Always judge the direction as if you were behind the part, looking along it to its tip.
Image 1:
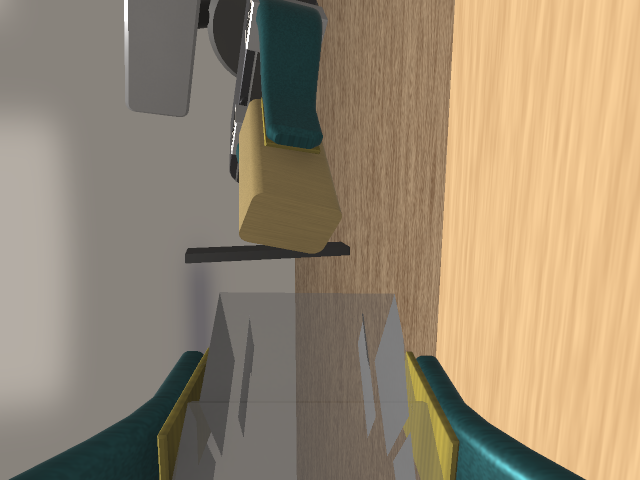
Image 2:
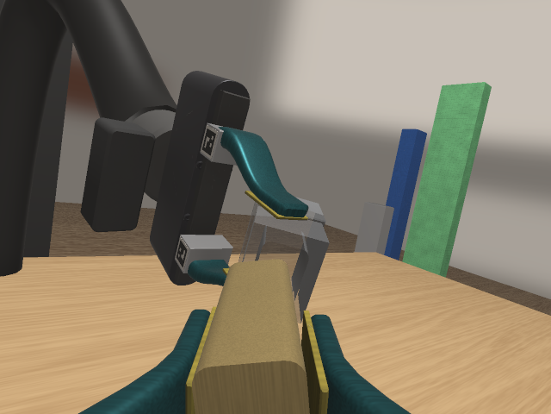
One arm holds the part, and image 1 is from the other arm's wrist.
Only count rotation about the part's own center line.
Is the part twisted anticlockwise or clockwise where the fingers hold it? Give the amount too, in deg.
8° anticlockwise

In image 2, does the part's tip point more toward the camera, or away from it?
away

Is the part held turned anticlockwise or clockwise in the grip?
anticlockwise
